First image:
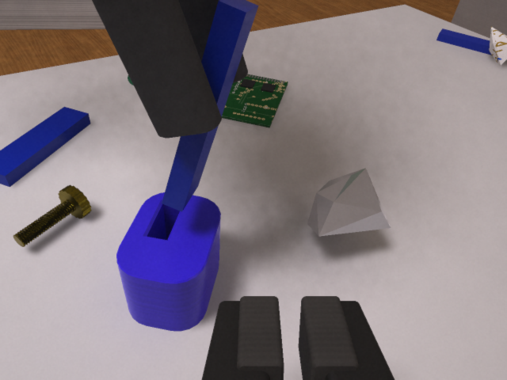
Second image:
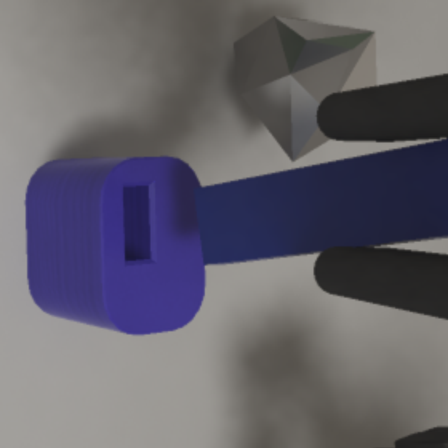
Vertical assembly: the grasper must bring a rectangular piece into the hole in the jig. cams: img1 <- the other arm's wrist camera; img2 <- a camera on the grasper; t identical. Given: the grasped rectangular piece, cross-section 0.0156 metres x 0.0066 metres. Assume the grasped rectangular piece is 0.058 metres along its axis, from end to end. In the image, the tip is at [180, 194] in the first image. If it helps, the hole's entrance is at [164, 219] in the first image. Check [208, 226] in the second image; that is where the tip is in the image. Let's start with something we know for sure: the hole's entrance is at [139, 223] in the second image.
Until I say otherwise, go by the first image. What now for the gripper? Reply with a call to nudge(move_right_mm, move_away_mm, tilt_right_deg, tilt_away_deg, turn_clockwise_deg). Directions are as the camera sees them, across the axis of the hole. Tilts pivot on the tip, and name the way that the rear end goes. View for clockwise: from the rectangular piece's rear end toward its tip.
nudge(-5.7, 2.7, -16, -5, -4)
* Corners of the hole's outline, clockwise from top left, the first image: [162, 201], [181, 204], [167, 238], [146, 234]
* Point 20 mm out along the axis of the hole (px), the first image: [160, 173]
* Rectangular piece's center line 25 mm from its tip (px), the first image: [202, 125]
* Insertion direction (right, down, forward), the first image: [-0.08, 0.74, 0.67]
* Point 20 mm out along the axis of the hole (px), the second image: [208, 228]
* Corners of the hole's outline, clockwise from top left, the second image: [125, 186], [151, 185], [153, 259], [127, 261]
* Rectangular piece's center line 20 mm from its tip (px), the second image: [302, 211]
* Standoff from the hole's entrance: 13.2 mm
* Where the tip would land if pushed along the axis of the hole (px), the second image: [162, 223]
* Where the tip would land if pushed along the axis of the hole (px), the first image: [182, 223]
